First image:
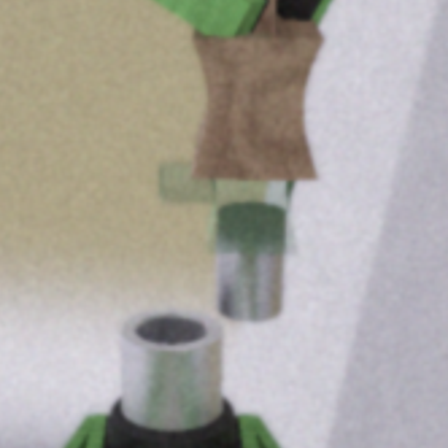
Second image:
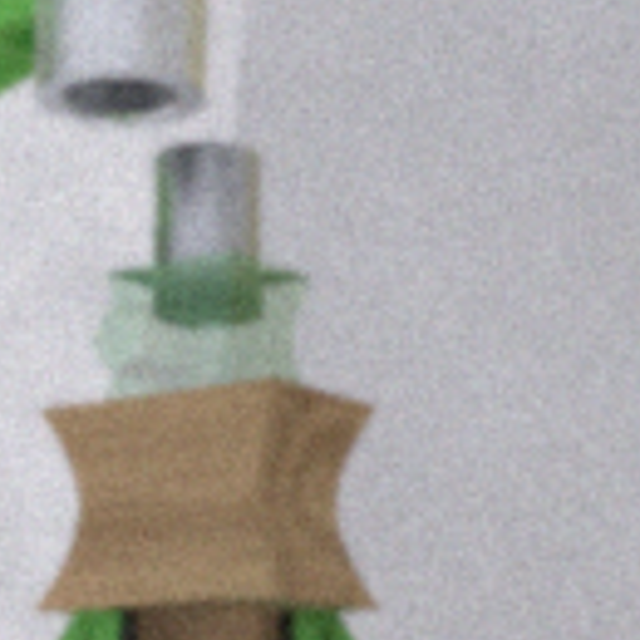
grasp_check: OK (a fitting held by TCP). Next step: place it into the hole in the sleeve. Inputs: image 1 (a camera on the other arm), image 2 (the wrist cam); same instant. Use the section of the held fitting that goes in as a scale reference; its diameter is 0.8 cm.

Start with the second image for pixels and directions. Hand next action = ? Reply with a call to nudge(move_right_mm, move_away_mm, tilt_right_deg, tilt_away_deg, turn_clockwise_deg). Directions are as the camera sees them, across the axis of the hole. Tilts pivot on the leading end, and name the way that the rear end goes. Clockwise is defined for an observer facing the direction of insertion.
nudge(-6.3, -6.6, 0, 0, 0)

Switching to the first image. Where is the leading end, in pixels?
[249, 309]

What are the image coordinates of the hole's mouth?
[171, 328]

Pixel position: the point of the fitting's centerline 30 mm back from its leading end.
[255, 55]

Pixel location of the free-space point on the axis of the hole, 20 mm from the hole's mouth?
[171, 164]

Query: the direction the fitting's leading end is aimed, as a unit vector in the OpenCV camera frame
[0.00, 0.95, 0.32]

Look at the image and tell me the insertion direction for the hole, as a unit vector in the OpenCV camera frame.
[0.00, 0.95, 0.32]

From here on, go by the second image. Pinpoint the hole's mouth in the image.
[121, 99]

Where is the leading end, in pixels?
[208, 157]

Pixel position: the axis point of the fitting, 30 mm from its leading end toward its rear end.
[206, 563]

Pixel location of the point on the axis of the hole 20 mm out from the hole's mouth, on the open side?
[117, 375]

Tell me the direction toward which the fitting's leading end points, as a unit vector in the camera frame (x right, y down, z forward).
[0.00, -0.97, 0.24]

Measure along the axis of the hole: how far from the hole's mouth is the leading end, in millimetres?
2 mm

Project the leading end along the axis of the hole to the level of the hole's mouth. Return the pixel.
[208, 130]

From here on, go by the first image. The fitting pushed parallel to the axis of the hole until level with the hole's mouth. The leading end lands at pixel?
[249, 326]

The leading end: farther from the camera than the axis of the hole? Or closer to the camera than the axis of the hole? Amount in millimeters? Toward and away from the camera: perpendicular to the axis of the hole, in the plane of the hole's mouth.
Farther, 1 mm
